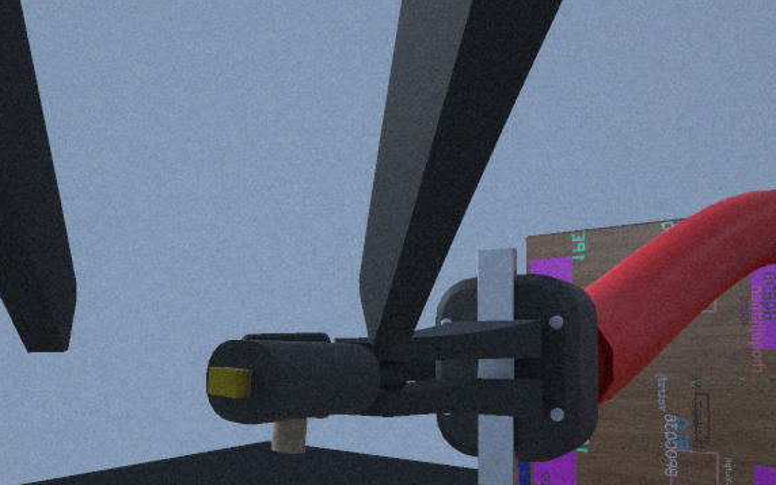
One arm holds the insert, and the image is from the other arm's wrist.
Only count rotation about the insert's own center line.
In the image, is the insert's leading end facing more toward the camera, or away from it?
toward
